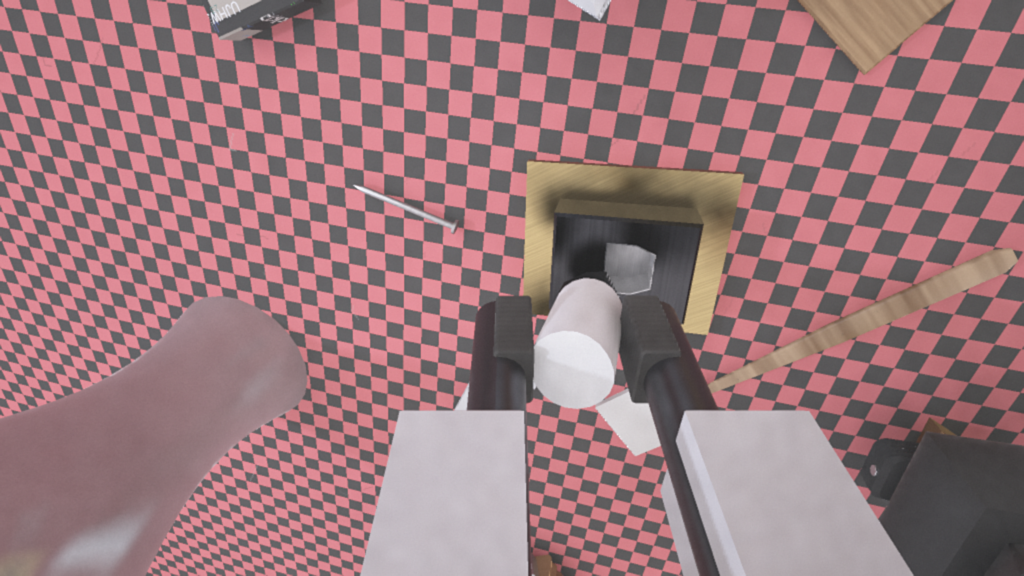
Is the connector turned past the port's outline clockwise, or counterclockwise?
counterclockwise

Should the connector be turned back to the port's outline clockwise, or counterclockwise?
clockwise

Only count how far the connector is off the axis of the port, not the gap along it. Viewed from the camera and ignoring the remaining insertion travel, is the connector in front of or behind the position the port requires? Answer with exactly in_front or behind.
behind

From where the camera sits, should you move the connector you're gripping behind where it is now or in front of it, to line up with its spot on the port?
In front

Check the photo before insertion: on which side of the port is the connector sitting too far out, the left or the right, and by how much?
The left, 10.1 mm

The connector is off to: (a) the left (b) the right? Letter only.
a

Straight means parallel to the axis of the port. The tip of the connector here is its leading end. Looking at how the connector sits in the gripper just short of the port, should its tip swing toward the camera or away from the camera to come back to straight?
Its tip should swing 4.6° toward the camera.

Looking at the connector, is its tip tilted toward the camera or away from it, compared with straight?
away

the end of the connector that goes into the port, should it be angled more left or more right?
left

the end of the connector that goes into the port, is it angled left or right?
right
